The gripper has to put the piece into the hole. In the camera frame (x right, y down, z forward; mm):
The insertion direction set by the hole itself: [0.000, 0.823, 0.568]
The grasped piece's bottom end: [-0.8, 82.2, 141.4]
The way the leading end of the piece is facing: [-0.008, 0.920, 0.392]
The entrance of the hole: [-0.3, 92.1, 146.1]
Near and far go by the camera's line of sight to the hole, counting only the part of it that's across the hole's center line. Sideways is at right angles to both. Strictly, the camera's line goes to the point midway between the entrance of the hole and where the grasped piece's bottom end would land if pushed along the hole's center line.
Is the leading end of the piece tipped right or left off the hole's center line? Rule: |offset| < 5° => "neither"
neither
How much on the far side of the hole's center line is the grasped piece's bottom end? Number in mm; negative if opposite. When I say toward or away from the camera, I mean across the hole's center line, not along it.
1.8
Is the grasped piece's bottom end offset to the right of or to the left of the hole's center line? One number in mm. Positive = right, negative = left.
-0.5
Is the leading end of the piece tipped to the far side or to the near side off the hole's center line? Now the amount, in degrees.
12° to the near side
